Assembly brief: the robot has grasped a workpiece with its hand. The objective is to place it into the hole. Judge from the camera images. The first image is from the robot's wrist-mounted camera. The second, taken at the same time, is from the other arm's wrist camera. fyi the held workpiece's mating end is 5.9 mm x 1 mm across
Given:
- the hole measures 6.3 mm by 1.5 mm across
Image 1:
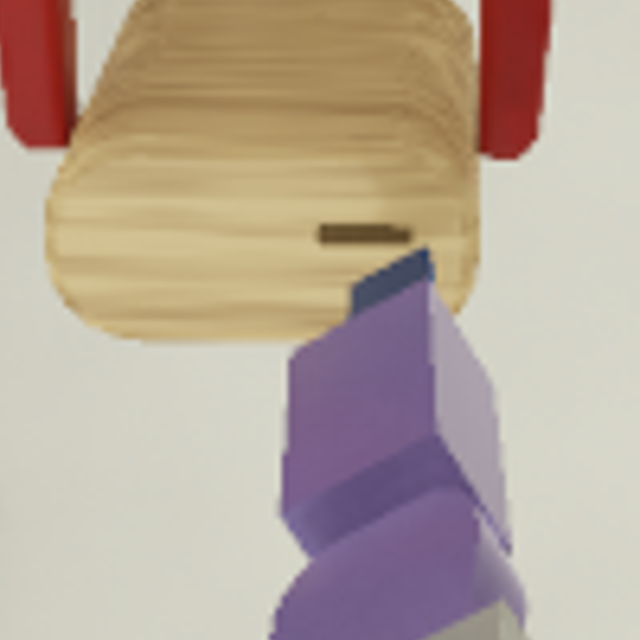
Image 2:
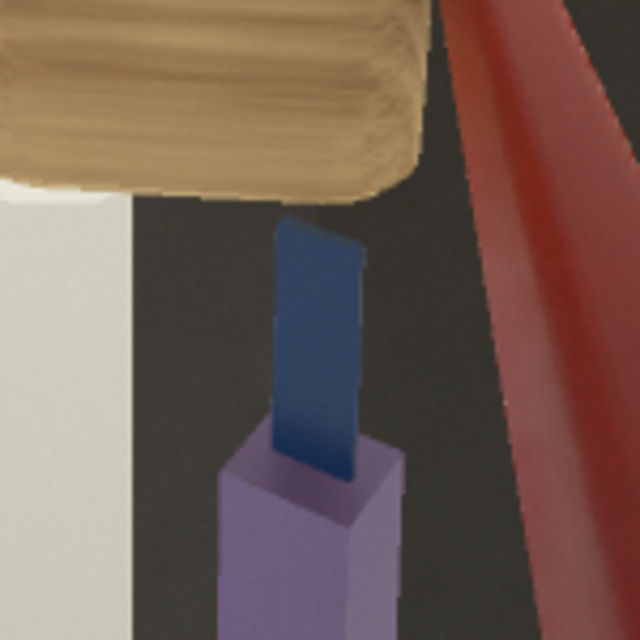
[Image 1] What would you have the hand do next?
Roll the workpiece 30° clockwise, as seen from its tail end. Move the workpiece 1.8 mm left. Then push it straight in.
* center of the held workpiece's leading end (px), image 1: (390, 271)
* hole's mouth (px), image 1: (365, 235)
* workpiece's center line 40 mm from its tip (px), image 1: (396, 550)
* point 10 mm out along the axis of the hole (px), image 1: (359, 290)
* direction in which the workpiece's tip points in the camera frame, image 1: [-0.03, -0.36, 0.93]
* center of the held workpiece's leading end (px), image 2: (320, 232)
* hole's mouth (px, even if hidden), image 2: (297, 154)
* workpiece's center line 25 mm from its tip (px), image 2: (309, 581)
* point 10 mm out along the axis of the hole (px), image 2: (287, 299)
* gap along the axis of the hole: 5.5 mm
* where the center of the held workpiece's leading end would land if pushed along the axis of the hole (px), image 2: (325, 152)
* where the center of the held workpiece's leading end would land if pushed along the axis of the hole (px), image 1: (392, 241)
